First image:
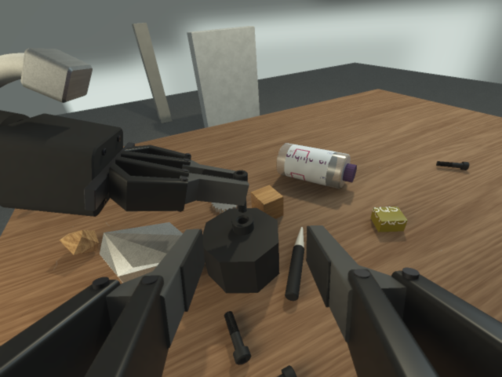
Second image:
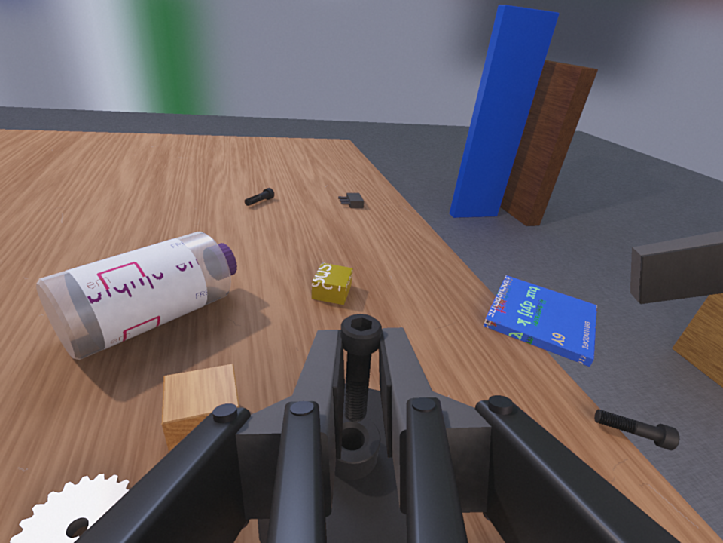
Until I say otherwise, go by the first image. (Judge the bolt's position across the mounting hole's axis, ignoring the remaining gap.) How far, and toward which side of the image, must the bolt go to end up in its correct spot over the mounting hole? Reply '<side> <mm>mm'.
left 1mm
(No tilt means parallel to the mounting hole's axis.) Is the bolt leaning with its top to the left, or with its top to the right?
Top to the right
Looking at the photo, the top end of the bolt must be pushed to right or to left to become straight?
left
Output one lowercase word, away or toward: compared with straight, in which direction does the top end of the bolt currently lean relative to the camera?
away
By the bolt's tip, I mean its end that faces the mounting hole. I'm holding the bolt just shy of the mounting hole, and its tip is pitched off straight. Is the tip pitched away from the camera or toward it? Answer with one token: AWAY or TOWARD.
TOWARD
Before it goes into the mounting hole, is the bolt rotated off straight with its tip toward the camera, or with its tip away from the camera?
It's rotated with its tip toward the camera.
